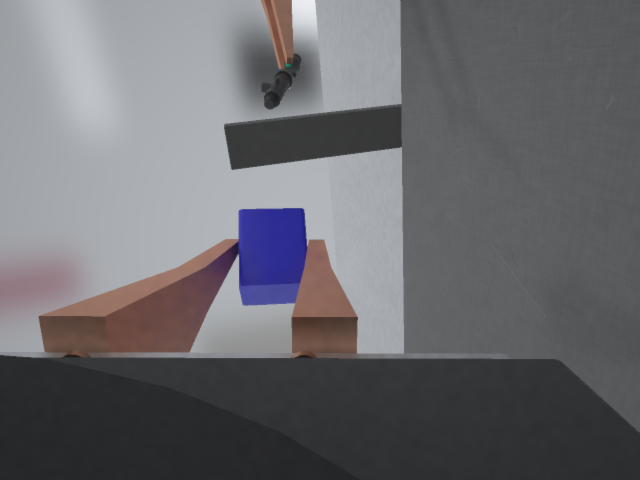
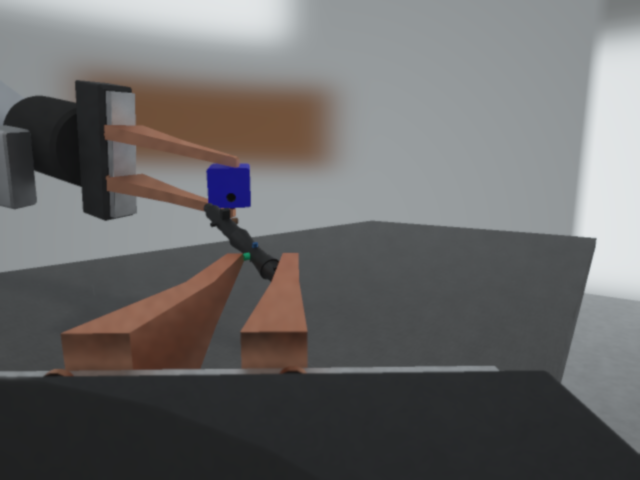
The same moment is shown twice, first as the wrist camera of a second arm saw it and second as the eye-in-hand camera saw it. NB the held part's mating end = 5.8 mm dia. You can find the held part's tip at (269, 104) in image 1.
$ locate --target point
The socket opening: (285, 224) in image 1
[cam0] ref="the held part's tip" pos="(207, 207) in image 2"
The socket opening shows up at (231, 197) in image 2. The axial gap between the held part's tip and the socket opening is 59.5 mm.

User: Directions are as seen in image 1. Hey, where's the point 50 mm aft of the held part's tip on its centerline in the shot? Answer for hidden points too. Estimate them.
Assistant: (287, 73)

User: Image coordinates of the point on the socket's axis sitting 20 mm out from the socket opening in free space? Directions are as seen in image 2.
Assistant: (229, 203)

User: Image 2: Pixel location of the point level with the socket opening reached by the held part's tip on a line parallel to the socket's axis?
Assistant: (216, 189)

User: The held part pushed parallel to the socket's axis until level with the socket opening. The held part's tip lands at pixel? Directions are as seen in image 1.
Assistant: (273, 214)

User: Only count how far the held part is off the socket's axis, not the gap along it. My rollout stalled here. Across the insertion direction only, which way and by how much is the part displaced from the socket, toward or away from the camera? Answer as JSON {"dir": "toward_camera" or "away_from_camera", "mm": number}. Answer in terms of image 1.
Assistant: {"dir": "toward_camera", "mm": 9.8}

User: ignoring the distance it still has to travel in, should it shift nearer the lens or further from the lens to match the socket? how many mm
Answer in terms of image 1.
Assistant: further from the lens, 9.8 mm

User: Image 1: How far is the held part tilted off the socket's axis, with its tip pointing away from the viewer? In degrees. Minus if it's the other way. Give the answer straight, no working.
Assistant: -28

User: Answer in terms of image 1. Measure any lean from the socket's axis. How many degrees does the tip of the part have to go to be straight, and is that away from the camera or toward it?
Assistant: 28°, away from the camera

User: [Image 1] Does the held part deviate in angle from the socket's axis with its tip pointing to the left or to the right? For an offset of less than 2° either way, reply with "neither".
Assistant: left

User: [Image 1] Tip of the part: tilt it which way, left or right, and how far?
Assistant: 12° to the right

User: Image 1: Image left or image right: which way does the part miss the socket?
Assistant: Image left

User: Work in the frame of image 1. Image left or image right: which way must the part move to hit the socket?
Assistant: Image right

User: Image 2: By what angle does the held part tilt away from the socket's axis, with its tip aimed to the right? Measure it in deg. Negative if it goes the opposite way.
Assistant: -26

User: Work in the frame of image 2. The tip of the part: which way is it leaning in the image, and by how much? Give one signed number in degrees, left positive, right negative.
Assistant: 26°
